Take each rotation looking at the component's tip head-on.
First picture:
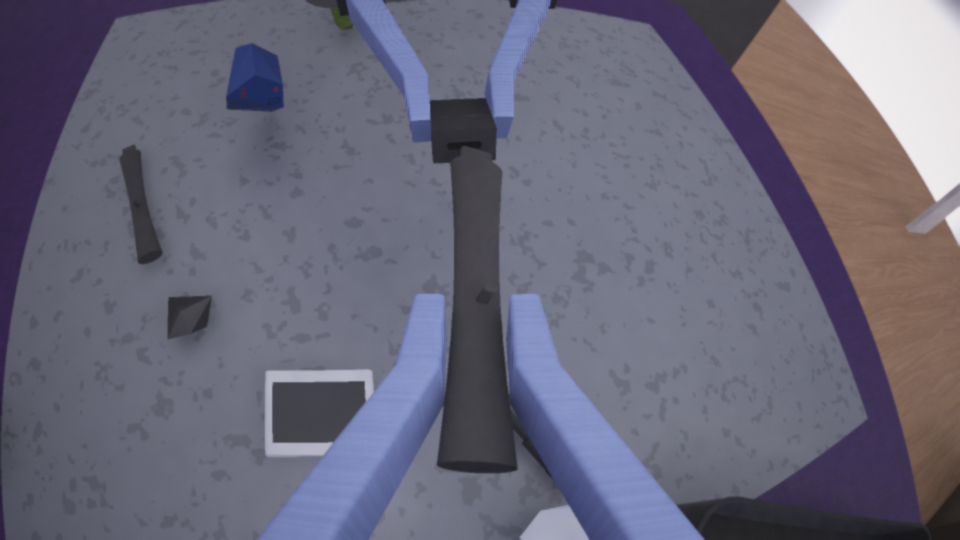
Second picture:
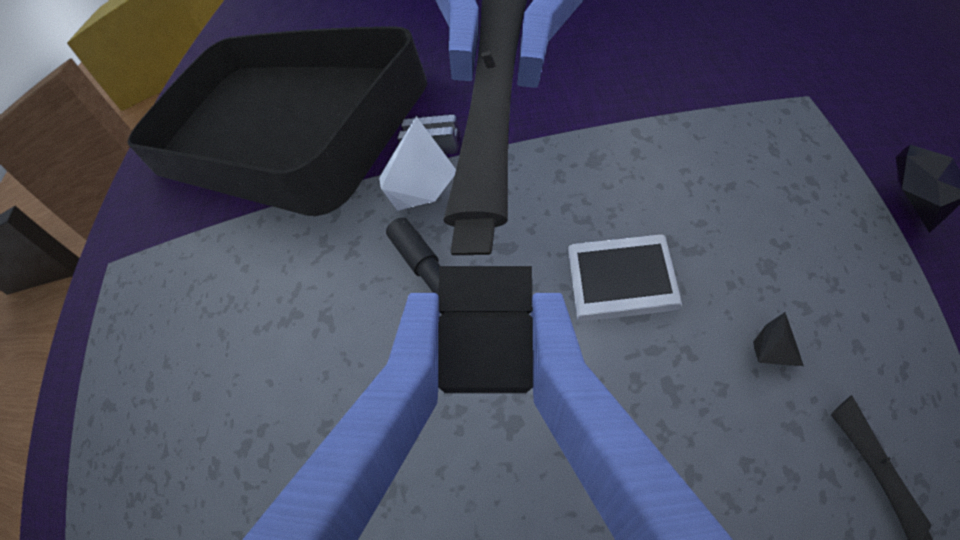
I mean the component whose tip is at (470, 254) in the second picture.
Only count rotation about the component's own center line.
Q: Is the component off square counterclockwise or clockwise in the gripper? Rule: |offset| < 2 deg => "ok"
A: Counterclockwise
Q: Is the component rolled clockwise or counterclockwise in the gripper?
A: Counterclockwise
